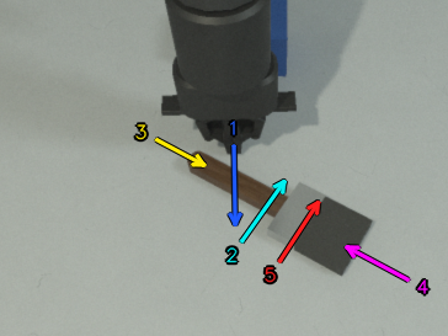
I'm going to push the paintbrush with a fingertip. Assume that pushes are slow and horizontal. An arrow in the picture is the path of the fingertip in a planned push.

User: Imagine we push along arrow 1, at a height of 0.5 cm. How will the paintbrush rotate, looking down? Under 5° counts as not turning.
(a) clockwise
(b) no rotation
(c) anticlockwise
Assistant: c
